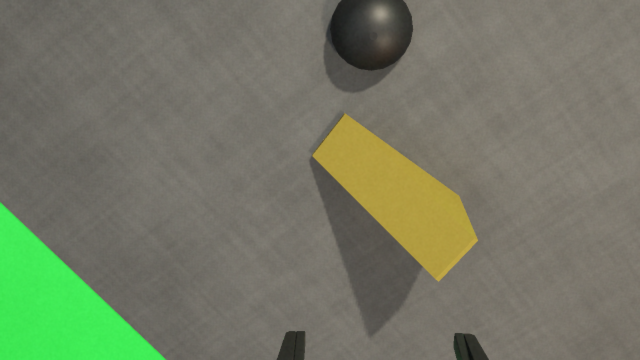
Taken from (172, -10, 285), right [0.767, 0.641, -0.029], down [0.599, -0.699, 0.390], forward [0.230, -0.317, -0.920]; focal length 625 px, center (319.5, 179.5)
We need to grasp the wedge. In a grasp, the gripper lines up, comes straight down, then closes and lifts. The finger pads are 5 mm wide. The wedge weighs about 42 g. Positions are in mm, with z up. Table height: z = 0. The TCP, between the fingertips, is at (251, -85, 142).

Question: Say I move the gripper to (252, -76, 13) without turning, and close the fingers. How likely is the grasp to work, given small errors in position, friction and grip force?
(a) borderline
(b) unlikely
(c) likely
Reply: b
